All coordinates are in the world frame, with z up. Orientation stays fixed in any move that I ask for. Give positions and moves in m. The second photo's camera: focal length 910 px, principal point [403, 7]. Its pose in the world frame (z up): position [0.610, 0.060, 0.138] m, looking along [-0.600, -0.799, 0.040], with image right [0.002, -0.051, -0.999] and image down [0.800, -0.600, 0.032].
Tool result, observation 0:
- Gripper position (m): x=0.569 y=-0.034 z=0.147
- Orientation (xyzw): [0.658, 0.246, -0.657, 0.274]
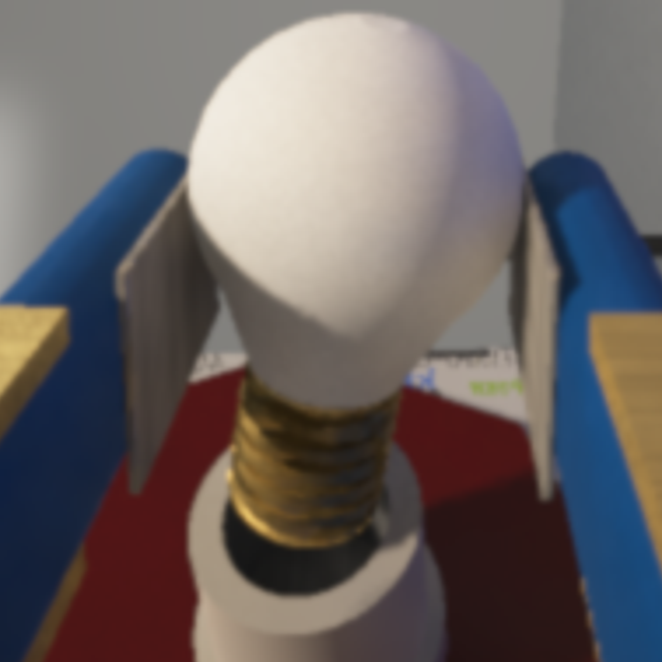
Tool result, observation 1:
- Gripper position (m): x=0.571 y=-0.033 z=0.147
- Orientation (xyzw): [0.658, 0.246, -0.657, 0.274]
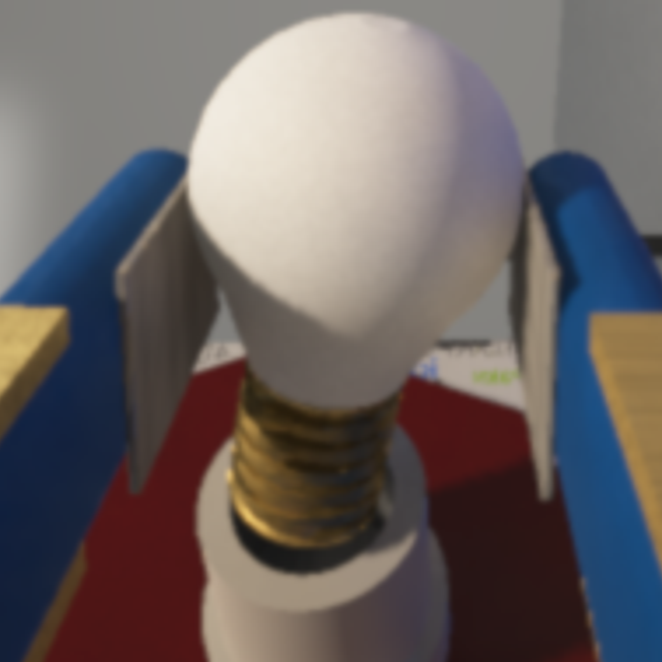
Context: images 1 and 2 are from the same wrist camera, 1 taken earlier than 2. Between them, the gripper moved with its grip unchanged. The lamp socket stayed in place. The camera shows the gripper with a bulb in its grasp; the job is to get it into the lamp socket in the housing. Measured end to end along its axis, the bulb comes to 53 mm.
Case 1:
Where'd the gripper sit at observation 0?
x=0.569 y=-0.034 z=0.147
